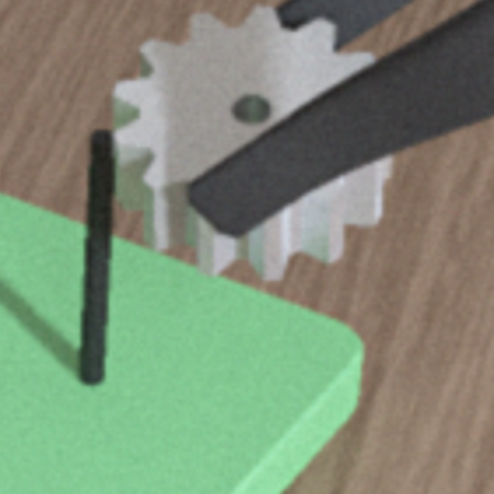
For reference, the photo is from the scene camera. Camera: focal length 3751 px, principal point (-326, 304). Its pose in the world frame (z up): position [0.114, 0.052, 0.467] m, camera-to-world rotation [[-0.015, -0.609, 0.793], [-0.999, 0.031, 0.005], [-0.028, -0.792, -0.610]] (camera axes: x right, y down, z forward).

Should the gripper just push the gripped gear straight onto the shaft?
Not yet. Swing the gripped gear's top 3 degrees right and 15 degrees away from the camera, pivoting on its lower end. Shift the gripped gear 26.8 mm left and 18.0 mm away from the camera. Then guide it straight on.

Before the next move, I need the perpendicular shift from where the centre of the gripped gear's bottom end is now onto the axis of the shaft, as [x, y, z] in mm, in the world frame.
[22.0, 23.6, 0.0]

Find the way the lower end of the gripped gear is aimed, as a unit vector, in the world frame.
[0.25, -0.09, -0.96]

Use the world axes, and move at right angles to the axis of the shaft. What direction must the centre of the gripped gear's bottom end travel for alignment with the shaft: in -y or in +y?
+y
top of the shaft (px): (103, 137)
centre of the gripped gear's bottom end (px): (251, 173)
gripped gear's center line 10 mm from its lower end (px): (251, 137)
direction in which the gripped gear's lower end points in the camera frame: [0.12, 0.61, 0.78]
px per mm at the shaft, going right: 5.5
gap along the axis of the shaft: 6.5 mm
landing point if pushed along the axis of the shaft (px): (249, 203)
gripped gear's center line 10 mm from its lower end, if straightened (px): (255, 127)
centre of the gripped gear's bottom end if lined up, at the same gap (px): (105, 107)
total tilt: 15 degrees
